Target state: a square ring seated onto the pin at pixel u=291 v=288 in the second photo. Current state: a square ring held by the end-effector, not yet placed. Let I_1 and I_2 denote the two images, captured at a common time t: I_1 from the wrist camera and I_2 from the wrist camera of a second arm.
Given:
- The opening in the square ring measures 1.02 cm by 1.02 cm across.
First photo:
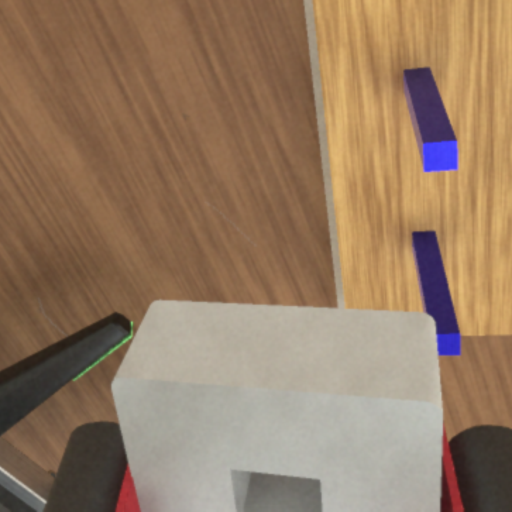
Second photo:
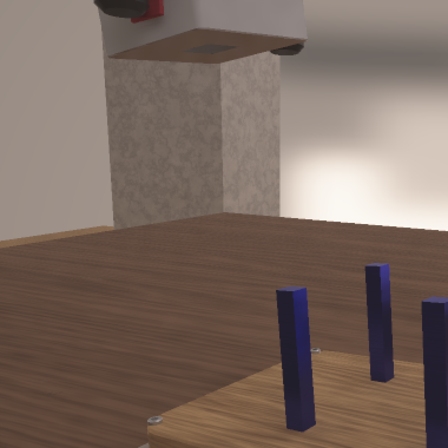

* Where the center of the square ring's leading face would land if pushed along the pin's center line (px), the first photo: (307, 179)
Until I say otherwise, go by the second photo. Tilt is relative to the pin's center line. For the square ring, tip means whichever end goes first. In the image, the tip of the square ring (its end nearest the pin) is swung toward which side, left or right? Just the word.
right
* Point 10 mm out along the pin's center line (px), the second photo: (288, 256)
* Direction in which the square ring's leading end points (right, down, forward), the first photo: [0.24, -0.44, 0.86]
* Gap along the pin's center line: 66 mm
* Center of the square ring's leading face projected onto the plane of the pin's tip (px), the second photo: (233, 308)
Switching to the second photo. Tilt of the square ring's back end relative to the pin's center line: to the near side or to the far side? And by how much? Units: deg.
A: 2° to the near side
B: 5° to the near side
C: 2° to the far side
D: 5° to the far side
A
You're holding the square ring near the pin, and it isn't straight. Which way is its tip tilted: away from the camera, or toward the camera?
away
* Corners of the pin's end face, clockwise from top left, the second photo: (275, 290), (289, 286), (306, 287), (292, 291)
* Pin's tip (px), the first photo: (440, 156)
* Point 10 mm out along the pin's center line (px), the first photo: (447, 179)
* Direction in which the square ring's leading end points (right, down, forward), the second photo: [0.11, 0.97, 0.22]
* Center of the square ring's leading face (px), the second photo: (210, 49)
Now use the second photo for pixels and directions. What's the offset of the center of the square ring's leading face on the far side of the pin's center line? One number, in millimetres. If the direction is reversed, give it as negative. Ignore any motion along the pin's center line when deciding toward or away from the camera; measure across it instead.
-22
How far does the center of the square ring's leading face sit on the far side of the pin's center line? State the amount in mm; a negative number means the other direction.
-22
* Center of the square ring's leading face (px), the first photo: (293, 412)
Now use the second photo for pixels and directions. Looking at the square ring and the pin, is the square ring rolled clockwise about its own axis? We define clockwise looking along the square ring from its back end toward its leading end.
Yes
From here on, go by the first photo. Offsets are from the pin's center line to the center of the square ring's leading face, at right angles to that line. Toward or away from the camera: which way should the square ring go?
Toward the camera
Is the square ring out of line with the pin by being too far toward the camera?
No
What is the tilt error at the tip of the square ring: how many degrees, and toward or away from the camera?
2° away from the camera
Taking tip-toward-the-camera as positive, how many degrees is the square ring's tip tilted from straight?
-2 degrees
